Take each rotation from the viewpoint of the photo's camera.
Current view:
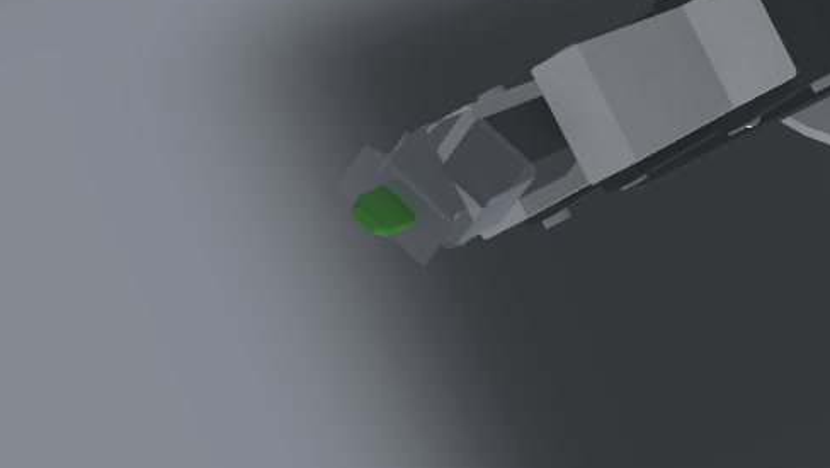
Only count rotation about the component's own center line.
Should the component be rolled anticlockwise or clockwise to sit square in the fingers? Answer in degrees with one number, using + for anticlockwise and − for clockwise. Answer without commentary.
-23
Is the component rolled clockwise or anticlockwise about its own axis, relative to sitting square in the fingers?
Anticlockwise
